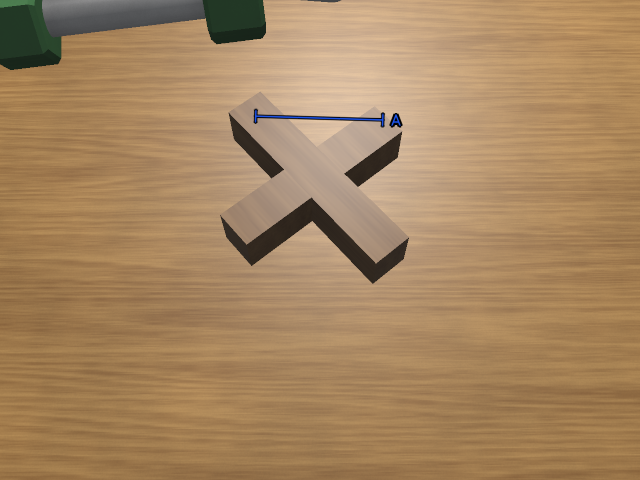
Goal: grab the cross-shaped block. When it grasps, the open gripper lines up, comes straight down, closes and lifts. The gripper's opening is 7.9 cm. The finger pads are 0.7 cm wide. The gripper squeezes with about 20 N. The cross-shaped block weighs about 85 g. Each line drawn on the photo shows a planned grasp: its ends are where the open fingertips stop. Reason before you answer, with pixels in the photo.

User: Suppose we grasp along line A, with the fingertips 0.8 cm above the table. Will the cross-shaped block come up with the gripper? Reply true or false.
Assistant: Open fingertips: [255, 116] and [382, 119]
Way in: a finger hits the cross-shaped block at [249, 101].
Answer: false
